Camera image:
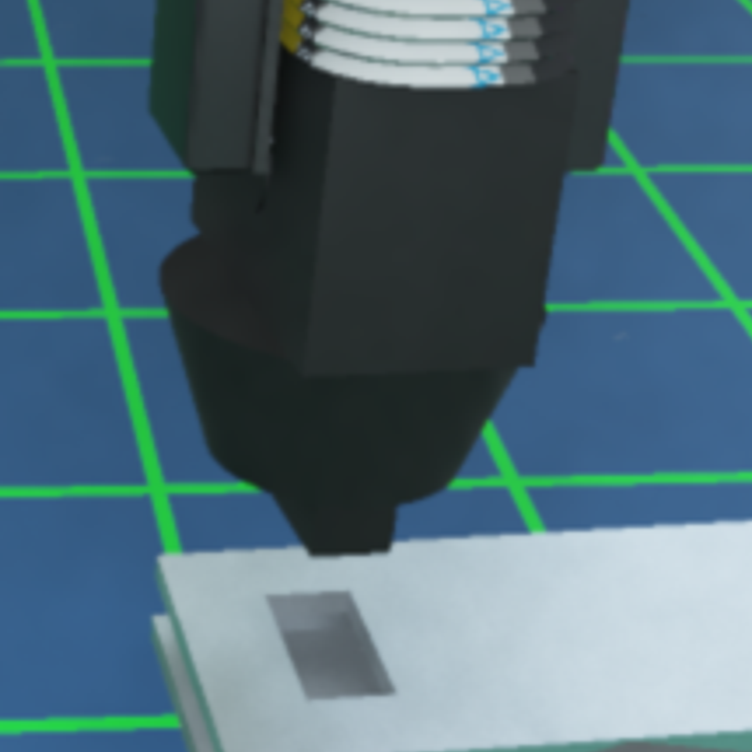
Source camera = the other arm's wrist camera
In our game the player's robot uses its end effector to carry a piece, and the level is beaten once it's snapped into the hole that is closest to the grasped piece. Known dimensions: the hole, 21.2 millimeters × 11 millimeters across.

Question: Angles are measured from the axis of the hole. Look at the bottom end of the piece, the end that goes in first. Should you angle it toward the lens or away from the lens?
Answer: away
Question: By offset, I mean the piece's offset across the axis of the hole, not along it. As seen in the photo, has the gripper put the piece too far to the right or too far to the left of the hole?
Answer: It has put it too far to the left.
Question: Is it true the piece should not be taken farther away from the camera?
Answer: Yes
